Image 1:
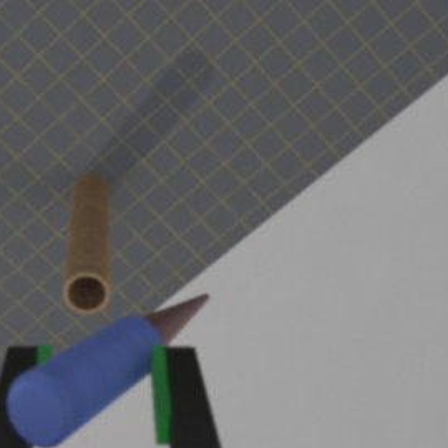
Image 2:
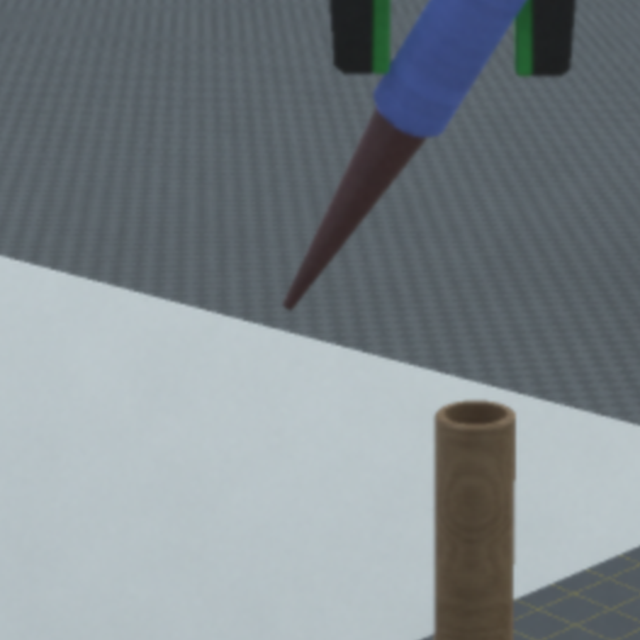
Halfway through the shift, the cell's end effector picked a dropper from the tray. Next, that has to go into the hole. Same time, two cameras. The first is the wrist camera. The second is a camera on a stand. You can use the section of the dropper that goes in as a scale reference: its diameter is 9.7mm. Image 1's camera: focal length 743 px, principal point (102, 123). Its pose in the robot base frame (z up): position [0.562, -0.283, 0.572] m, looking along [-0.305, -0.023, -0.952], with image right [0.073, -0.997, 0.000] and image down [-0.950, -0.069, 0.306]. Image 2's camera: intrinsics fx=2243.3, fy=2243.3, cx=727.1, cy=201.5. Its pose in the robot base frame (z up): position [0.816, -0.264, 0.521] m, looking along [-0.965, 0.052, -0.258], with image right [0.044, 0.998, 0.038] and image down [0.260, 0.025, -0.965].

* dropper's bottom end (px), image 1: (206, 297)
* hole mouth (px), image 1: (86, 293)
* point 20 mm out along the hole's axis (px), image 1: (85, 333)
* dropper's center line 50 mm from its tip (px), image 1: (115, 358)
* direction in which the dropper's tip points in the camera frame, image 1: [0.47, -0.03, 0.88]
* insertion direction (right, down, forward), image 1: [0.00, -0.31, 0.95]
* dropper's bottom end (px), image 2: (287, 306)
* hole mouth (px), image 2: (475, 413)
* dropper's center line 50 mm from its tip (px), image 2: (435, 67)
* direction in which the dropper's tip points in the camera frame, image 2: [-0.53, 0.75, 0.39]
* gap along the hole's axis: 24 mm
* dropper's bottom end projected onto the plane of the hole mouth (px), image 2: (289, 441)
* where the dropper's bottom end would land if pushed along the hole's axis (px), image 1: (195, 253)
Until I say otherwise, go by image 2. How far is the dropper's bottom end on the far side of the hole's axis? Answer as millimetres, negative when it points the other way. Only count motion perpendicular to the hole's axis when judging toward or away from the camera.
-12
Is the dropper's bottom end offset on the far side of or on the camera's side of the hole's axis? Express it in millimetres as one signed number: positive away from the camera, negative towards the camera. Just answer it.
-12
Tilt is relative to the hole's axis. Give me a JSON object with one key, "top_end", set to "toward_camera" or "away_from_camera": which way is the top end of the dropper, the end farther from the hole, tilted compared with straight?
{"top_end": "toward_camera"}
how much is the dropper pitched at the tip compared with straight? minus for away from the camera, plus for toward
-17°
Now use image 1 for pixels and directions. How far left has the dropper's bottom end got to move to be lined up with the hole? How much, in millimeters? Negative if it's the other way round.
+32
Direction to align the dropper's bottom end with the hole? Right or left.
left
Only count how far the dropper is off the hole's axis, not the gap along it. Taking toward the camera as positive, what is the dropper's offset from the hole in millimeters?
10 mm
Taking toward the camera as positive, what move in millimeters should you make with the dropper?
-10 mm
